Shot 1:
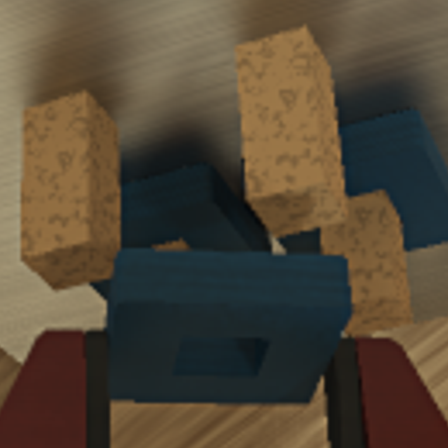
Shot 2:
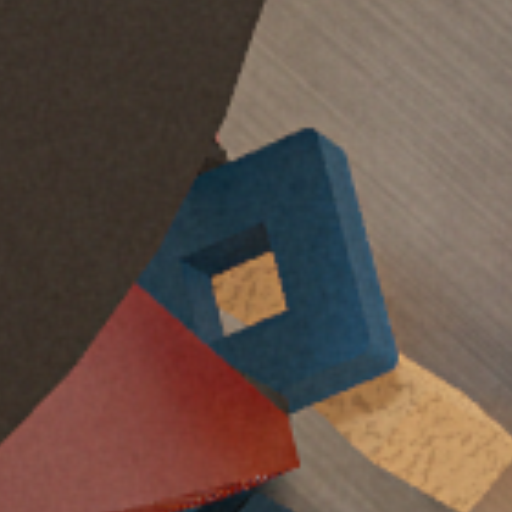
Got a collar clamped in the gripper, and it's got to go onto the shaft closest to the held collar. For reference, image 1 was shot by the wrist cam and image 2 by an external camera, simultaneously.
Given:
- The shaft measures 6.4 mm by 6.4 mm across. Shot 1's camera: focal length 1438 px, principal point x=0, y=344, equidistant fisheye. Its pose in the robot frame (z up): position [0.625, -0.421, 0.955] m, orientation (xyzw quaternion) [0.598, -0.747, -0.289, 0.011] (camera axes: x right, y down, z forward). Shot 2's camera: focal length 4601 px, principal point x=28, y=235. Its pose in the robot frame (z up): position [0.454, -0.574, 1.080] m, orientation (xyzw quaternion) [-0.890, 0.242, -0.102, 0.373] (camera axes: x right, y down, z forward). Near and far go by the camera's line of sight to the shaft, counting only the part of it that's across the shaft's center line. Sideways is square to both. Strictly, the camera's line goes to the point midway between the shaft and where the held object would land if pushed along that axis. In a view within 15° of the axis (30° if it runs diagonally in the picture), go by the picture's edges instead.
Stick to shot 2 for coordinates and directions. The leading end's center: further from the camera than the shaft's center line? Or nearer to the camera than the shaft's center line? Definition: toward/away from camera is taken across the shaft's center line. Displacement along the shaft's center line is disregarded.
Further
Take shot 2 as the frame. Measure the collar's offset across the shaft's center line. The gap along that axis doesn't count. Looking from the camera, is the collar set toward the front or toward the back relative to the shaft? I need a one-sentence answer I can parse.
It is set toward the back.
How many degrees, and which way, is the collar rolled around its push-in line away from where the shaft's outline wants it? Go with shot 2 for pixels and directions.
30° clockwise.
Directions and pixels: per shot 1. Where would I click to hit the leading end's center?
x=218, y=305
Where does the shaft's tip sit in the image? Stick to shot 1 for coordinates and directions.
x=298, y=210
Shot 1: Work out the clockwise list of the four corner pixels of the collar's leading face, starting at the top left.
x=115, y=245, x=349, y=253, x=305, y=356, x=99, y=351
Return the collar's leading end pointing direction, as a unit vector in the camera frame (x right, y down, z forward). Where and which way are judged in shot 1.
[0.02, -0.90, 0.45]
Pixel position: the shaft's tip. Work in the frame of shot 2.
x=369, y=397
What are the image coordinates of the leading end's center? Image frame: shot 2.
x=263, y=303
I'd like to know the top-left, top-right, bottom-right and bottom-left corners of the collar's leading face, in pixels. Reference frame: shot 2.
x=130, y=240, x=344, y=143, x=403, y=368, x=182, y=462
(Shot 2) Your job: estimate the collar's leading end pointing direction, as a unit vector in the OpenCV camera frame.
[0.51, 0.30, 0.81]
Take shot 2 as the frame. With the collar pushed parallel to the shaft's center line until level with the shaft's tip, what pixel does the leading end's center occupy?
x=311, y=331
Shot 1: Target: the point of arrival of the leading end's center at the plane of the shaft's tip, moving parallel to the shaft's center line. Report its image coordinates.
x=213, y=227
